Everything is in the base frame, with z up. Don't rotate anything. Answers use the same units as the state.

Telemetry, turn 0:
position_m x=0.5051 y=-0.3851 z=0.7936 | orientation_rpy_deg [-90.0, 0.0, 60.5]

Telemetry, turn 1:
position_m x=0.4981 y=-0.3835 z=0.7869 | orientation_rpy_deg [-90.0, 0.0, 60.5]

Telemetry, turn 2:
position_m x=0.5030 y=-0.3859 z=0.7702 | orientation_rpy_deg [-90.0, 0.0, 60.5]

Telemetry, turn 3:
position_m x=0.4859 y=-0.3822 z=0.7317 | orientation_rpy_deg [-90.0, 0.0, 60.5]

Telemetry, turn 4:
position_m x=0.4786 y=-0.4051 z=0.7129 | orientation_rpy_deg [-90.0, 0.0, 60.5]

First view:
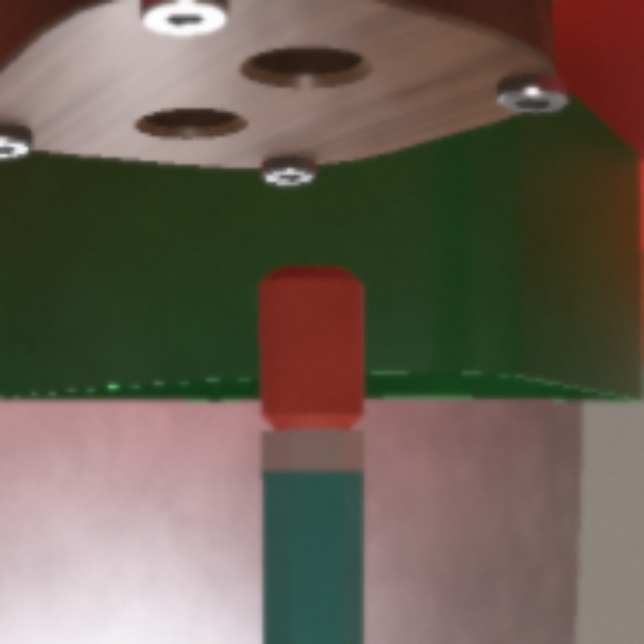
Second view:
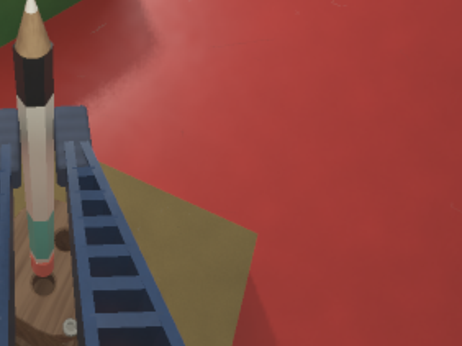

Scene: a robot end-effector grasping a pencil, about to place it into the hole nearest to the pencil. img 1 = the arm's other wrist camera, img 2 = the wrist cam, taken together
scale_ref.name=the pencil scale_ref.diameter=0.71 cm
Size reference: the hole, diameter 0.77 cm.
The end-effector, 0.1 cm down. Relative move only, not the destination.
x=0.0000 y=0.0000 z=-0.0010
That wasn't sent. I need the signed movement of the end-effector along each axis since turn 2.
x=-0.0244 y=-0.0192 z=-0.0573
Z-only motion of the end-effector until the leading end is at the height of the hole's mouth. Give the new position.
x=0.4786 y=-0.4051 z=0.6980
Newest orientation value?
[-90.0, 0.0, 60.5]
